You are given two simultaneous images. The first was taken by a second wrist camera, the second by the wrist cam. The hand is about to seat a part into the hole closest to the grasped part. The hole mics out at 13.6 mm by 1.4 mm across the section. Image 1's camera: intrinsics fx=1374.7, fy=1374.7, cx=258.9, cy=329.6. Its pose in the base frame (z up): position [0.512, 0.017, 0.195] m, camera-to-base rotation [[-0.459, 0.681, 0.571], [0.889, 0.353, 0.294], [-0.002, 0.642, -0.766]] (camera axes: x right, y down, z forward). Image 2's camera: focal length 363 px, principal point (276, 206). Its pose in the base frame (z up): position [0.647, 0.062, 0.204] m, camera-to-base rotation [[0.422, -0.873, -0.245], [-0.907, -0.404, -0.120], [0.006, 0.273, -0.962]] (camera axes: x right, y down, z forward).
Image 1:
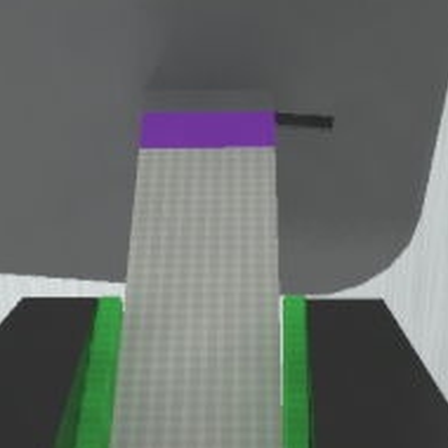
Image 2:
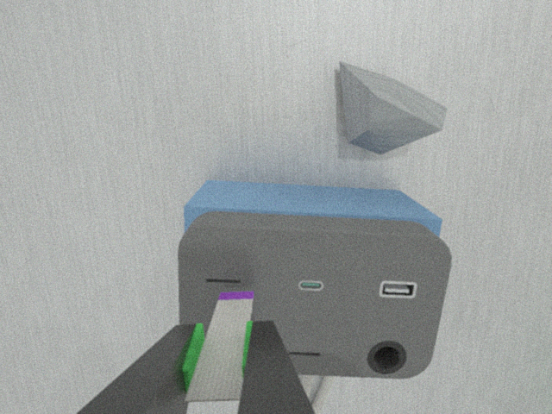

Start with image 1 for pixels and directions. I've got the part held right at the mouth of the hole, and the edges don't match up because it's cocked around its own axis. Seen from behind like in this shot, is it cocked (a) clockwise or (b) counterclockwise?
b
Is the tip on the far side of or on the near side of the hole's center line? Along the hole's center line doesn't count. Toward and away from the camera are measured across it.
near side
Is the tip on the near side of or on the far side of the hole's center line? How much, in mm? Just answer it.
3.0 mm to the near side
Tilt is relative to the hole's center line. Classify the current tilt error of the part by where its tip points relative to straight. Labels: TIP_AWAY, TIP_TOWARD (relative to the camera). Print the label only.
TIP_TOWARD
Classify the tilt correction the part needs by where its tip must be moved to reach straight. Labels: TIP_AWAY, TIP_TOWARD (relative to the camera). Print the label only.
TIP_AWAY
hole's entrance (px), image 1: (267, 119)
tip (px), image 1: (209, 93)
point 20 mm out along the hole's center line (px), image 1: (268, 233)
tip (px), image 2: (238, 288)
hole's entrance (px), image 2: (223, 281)
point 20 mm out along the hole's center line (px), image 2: (215, 308)
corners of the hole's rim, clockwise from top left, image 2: (205, 279), (240, 280), (240, 283), (205, 282)
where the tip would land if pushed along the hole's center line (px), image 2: (238, 287)
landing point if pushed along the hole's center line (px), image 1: (209, 92)
